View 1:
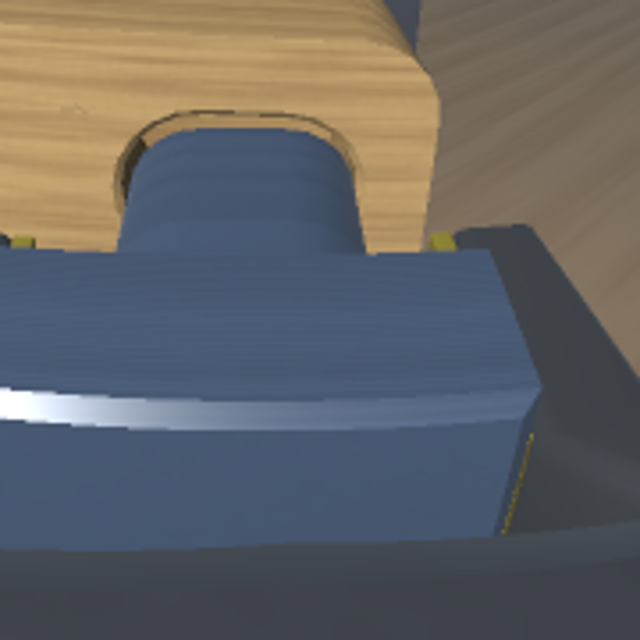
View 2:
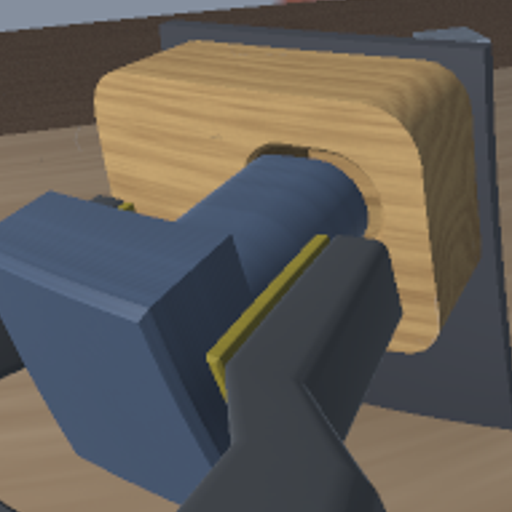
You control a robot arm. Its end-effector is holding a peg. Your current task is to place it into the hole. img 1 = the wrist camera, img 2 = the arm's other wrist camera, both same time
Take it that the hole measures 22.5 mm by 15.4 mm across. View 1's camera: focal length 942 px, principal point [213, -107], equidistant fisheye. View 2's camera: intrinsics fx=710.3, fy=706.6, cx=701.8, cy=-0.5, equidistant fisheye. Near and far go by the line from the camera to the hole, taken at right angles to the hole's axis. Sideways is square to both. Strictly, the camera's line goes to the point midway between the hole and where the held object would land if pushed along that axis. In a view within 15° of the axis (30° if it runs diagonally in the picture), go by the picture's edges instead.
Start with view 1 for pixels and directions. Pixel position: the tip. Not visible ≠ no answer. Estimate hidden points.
[242, 186]
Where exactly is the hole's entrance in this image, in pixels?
[239, 192]
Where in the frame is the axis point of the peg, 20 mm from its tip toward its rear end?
[240, 319]
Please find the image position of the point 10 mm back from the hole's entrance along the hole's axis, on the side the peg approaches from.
[242, 247]
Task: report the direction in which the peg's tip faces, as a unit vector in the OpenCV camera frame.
[0.03, -0.23, 0.97]
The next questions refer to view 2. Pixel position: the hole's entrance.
[310, 201]
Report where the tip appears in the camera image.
[308, 197]
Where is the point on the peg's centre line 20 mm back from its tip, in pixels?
[229, 272]
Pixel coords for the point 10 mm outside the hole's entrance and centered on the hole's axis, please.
[274, 233]
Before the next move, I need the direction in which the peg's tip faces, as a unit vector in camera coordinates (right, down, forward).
[0.03, -0.23, 0.97]
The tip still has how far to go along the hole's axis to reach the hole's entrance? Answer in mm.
0.6 mm
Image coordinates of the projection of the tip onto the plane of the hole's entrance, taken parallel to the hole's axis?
[310, 195]
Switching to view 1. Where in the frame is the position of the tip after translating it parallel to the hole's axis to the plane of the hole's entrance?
[242, 183]
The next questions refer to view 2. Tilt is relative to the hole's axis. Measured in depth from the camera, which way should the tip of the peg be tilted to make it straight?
Away from the camera
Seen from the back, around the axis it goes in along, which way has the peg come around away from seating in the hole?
Counterclockwise
